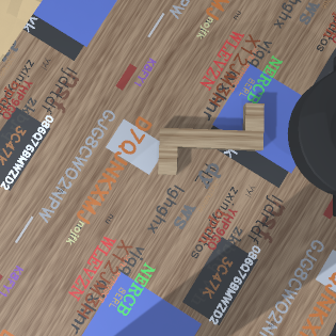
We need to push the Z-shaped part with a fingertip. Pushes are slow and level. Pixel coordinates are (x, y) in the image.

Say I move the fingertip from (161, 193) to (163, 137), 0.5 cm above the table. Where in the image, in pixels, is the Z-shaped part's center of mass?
(210, 139)

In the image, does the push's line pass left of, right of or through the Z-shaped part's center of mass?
Left of it

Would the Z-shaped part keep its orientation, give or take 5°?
No.
